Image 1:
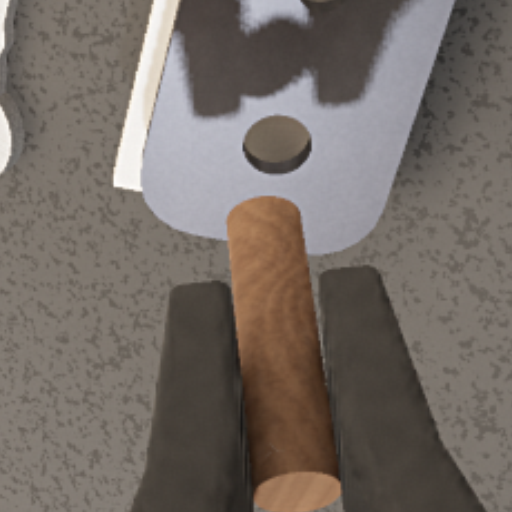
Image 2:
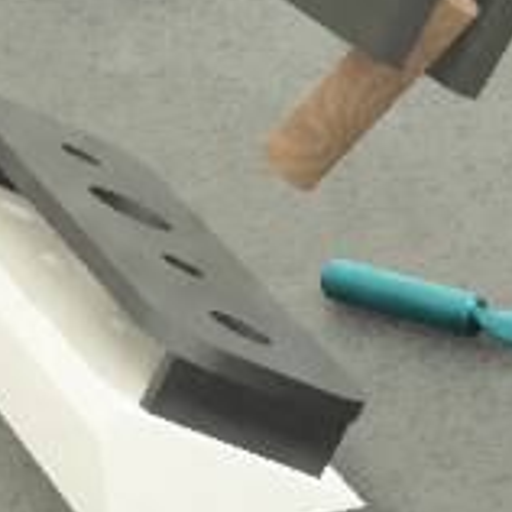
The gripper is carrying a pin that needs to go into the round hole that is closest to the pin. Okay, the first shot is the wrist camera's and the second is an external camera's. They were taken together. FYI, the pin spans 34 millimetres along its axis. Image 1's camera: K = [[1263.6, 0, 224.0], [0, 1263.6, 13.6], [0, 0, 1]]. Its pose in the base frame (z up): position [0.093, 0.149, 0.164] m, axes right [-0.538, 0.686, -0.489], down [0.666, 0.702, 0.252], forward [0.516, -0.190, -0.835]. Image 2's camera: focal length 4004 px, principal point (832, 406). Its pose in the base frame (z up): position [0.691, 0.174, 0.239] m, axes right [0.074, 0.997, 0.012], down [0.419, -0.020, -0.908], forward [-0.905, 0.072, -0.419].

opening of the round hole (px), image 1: (277, 145)
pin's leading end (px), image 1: (263, 219)
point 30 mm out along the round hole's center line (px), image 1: (295, 279)
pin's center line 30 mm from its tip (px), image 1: (293, 455)
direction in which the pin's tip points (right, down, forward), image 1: [-0.08, -0.69, 0.72]
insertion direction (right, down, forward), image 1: [-0.03, -0.42, 0.91]
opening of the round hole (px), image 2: (240, 327)
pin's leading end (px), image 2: (287, 167)
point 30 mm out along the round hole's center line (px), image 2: (343, 133)
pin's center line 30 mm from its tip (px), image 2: (433, 12)
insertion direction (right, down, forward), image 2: [-0.48, 0.87, 0.14]
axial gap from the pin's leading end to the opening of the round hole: 22.4 mm
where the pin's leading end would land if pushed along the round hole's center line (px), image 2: (210, 311)
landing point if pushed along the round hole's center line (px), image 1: (253, 125)
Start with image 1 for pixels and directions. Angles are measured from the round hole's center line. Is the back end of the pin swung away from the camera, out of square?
Yes
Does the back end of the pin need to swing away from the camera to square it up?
No
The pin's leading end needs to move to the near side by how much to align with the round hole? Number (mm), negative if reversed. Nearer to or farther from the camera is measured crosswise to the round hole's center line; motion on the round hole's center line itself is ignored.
-3.5
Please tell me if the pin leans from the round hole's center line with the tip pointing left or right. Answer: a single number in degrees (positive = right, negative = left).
-1
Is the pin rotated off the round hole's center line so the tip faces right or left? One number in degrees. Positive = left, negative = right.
+1
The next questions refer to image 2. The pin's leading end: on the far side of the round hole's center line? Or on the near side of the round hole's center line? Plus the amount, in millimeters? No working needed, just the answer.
far side, 0.3 mm
